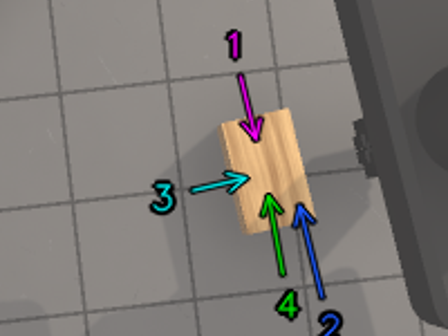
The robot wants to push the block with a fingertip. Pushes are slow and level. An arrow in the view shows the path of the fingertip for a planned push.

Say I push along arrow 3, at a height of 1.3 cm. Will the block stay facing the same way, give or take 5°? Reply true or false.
true
